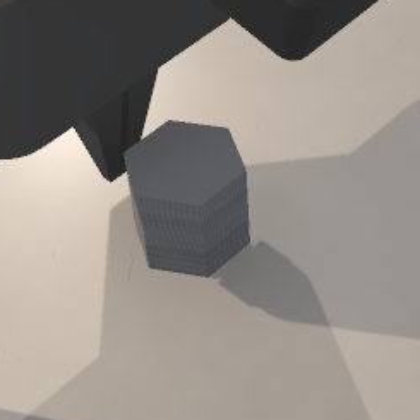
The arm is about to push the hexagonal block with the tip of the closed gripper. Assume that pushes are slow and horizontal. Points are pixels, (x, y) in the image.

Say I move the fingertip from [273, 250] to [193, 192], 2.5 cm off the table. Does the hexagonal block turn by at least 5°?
No.
